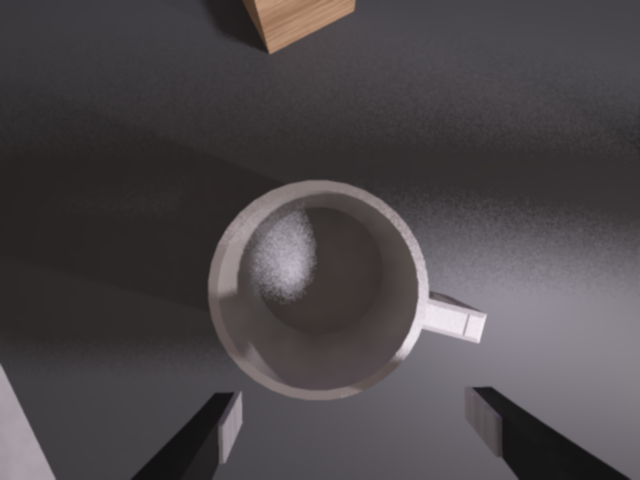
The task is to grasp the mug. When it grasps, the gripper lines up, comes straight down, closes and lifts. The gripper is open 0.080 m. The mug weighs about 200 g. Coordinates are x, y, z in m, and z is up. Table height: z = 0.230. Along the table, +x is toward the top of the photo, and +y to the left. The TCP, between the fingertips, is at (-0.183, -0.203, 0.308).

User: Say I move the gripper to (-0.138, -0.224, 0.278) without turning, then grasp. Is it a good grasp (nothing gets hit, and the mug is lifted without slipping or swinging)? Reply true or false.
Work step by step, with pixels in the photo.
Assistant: Open fingertips: (303, 275) and (485, 271)
Their height above the table: 0.048 m
Way in: clear.
The fingers overlap it by 0.031 m from their tips.
Width at the pads: 0.004 m
Once gripped, the pads press on it about 5° from head-on.
Weight: about 200 g
Center of mass: (331, 279), 0.032 m horizontally from the middle of where it's gripped
The pads can hold that.
Answer: true

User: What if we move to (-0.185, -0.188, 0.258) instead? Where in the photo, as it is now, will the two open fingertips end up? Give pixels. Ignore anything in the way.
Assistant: (232, 364) and (394, 361)

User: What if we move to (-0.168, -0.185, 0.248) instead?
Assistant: (231, 326) and (385, 322)

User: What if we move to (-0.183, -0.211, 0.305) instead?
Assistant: (265, 403) and (483, 398)
